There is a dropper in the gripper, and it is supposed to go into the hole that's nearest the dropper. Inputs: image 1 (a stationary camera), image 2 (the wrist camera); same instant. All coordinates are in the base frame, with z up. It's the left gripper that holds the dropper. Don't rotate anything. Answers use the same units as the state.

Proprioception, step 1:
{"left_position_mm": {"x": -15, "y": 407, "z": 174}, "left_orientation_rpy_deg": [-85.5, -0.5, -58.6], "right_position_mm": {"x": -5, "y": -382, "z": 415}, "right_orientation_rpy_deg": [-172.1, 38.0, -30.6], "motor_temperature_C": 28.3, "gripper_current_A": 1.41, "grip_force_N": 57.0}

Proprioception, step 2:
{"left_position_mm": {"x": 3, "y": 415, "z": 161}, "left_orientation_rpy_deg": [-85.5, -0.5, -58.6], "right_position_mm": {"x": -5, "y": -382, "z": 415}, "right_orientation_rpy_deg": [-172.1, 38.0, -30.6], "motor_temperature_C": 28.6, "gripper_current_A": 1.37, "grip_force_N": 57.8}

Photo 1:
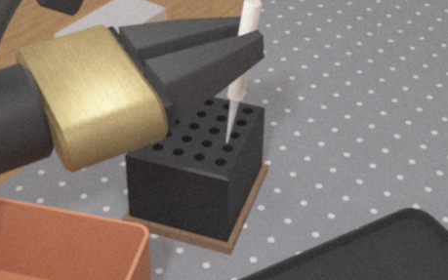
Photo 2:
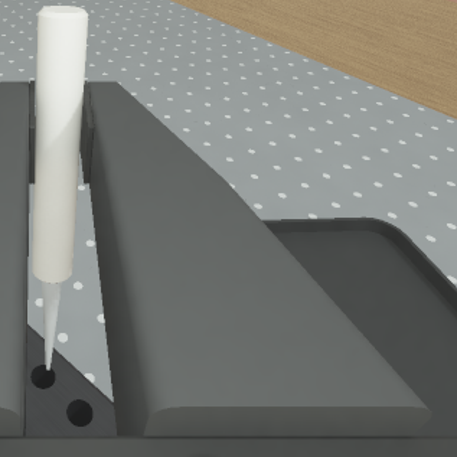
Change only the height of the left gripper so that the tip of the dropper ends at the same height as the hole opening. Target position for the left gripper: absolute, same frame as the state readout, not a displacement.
{"x": 3, "y": 415, "z": 154}
